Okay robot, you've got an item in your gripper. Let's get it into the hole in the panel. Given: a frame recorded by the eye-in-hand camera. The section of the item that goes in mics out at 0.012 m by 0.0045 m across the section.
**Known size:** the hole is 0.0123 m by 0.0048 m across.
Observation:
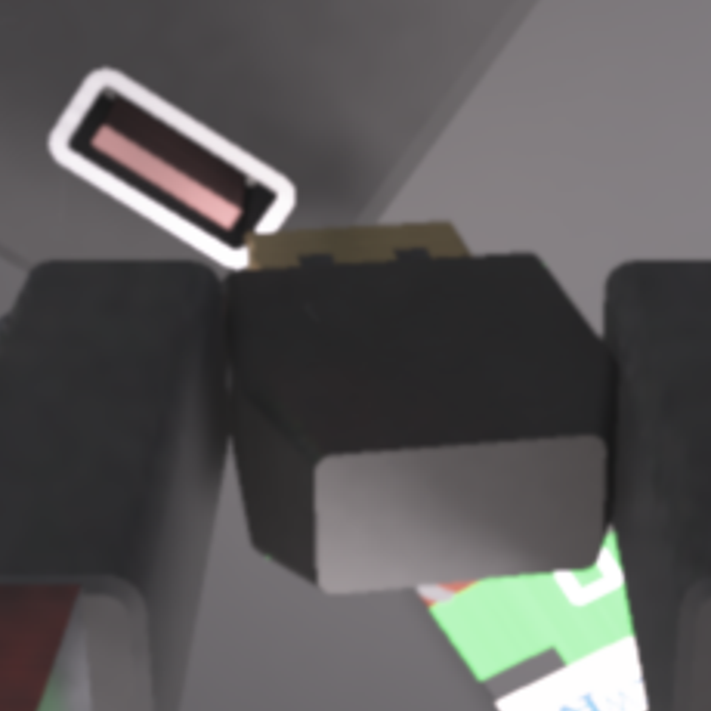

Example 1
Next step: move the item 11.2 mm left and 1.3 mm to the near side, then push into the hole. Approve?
No. Swing the item's tail end 9 degrees left and 5 degrees to the far side, pivoting on its leading end. Turn it 35 degrees clockwise, as seen from its tail end. Then make that move, and slide it straight in.
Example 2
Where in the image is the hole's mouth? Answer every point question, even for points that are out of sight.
(173, 170)
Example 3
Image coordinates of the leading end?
(350, 262)
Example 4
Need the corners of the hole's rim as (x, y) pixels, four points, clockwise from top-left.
(104, 81), (281, 193), (238, 255), (62, 146)
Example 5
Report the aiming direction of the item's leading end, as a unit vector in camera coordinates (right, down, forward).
[-0.17, -0.35, 0.92]
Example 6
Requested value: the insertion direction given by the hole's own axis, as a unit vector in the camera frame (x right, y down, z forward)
[-0.01, -0.41, 0.91]
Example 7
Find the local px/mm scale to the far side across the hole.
15.7
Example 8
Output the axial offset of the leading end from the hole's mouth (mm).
5.6 mm
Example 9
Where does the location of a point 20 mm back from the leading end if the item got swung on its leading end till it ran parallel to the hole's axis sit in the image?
(339, 422)
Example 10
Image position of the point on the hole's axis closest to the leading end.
(161, 203)
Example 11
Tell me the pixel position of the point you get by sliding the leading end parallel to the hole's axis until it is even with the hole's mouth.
(352, 226)
